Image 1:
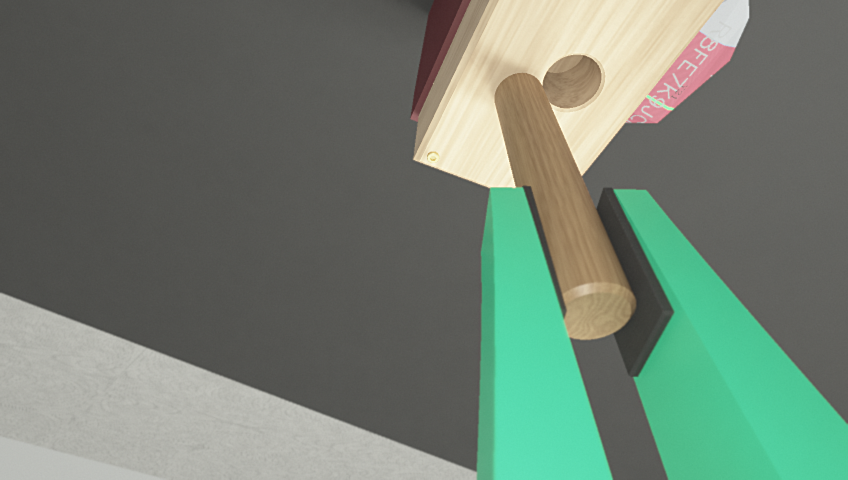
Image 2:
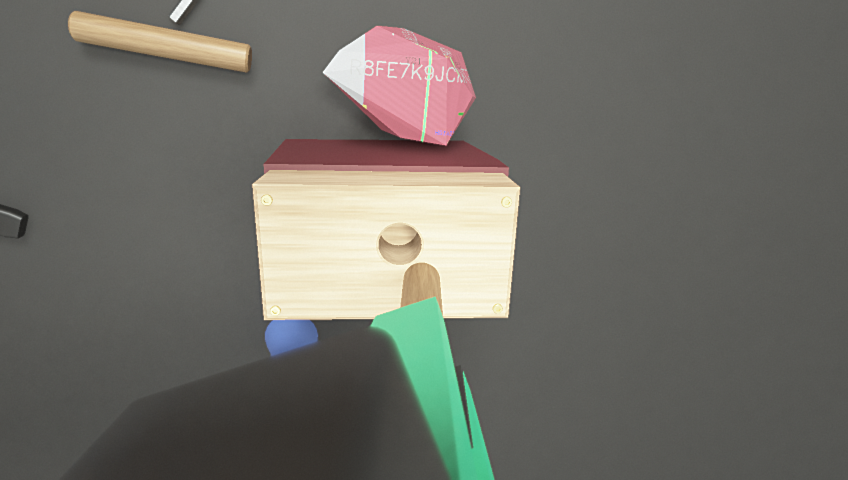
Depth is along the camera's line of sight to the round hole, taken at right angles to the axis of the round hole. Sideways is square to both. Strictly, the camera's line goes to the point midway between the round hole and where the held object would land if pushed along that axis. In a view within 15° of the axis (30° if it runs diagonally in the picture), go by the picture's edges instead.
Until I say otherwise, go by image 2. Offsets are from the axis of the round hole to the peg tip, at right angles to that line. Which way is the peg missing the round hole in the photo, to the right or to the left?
It's missing it to the right.
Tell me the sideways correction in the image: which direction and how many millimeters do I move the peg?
Left, 7 mm
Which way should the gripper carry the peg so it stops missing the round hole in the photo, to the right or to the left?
It should carry it to the left.
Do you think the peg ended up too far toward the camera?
No
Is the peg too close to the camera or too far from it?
Too far
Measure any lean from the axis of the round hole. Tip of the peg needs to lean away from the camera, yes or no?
No
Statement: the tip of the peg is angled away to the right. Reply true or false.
true
